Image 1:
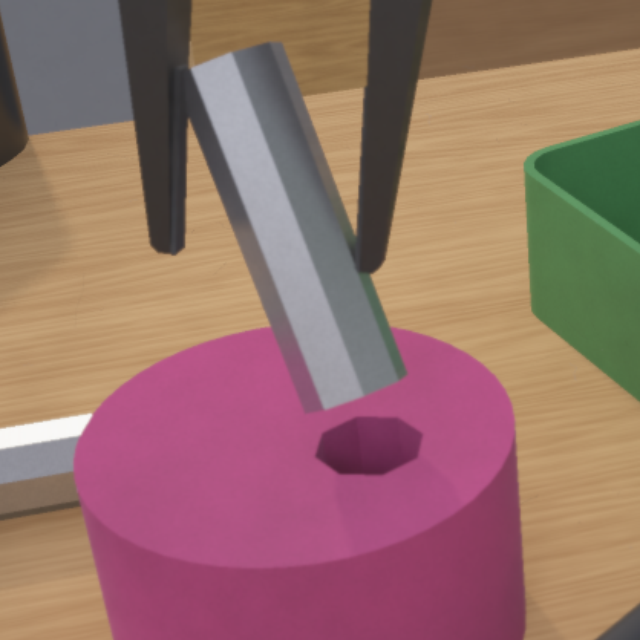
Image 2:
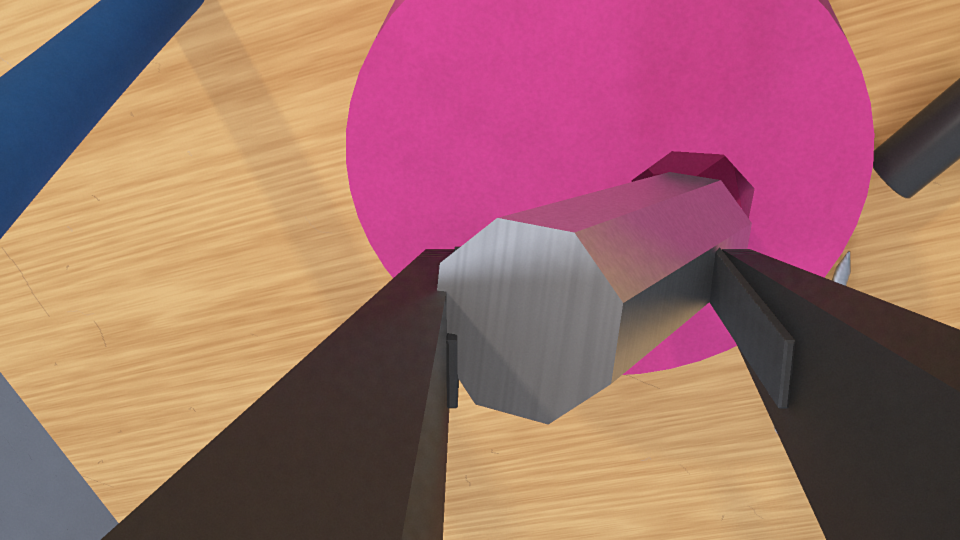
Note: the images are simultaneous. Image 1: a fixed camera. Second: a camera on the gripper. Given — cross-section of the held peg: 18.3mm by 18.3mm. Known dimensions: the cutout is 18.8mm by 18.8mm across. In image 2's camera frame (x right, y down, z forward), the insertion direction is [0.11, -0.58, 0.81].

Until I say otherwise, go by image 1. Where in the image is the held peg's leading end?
(356, 394)
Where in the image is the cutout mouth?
(369, 445)
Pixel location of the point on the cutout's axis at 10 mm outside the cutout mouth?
(363, 399)
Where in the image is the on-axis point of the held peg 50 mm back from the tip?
(253, 125)
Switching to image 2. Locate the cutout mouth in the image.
(689, 205)
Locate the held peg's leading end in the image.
(685, 237)
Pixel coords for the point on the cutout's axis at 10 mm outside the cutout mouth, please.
(693, 240)
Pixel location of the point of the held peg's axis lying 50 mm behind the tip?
(566, 299)
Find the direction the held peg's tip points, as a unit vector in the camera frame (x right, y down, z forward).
[0.43, -0.16, 0.89]
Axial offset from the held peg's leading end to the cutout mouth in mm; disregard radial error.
10.5 mm
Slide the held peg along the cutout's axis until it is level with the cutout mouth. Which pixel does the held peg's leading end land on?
(681, 200)
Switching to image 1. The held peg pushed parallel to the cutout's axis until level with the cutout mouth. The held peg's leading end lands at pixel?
(362, 442)
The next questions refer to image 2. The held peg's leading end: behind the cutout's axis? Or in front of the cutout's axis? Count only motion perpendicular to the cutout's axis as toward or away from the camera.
In front
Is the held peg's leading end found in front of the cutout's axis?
Yes
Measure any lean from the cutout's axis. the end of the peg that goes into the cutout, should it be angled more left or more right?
left
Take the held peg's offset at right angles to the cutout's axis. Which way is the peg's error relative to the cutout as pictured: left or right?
Left
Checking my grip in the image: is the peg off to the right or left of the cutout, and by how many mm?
Left, 1.1 mm
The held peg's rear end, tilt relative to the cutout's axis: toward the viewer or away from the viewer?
Toward
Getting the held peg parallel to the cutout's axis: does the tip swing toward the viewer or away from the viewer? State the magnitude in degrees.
Toward, 27 degrees
